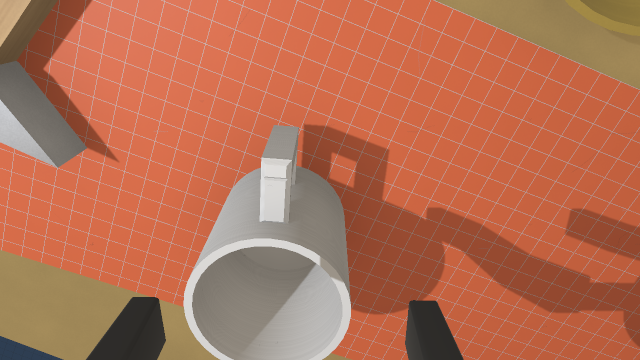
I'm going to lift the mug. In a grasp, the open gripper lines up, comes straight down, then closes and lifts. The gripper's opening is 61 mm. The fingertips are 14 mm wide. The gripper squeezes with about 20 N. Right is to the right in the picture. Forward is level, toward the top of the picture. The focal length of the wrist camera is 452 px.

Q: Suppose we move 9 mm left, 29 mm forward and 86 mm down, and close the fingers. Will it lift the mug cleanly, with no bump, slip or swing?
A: No.

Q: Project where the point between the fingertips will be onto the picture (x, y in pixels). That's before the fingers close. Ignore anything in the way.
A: (278, 116)

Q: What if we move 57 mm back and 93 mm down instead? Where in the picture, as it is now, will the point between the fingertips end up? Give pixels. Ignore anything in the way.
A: (304, 286)
